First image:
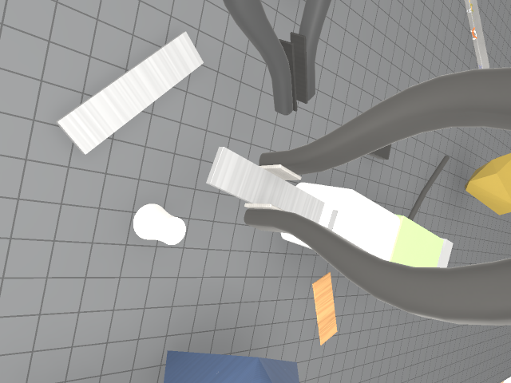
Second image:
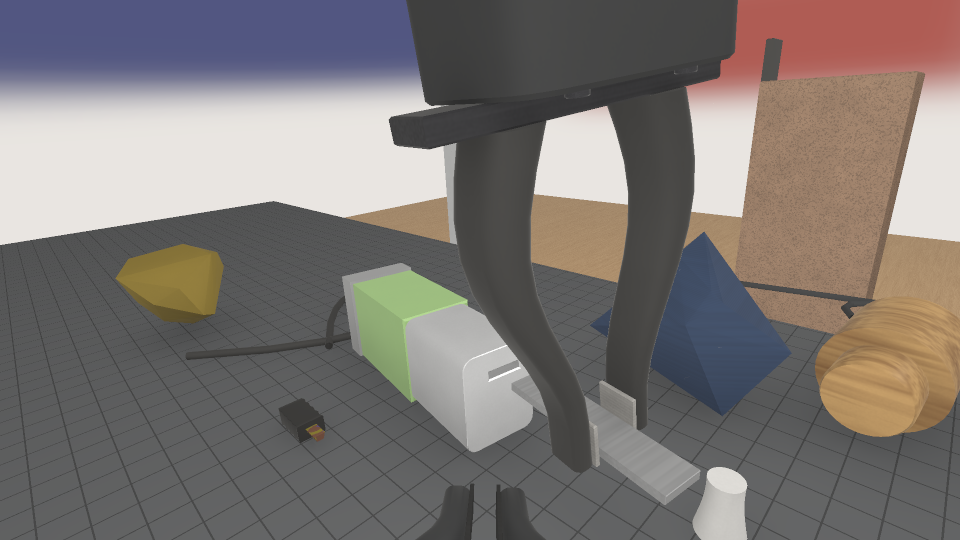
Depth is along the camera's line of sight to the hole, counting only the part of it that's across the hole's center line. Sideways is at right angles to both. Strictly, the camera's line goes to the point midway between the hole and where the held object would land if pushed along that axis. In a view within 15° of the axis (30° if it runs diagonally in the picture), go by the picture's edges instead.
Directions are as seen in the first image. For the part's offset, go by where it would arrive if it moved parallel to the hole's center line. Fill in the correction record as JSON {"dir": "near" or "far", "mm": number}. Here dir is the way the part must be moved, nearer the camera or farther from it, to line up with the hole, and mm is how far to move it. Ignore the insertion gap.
{"dir": "far", "mm": 3}
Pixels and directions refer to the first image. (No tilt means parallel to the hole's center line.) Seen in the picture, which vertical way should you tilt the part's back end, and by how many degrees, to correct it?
Down, 2°
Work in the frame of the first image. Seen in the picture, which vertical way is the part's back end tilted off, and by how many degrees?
Up, 2°
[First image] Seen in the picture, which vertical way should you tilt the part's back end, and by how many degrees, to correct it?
Down, 2°
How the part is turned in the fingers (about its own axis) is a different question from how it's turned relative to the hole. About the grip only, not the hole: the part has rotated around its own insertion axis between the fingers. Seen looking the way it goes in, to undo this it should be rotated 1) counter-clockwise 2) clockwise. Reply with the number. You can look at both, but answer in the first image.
1
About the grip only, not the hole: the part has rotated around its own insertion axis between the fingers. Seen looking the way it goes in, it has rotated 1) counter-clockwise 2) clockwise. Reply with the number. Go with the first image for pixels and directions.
2
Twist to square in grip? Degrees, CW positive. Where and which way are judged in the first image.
-6°
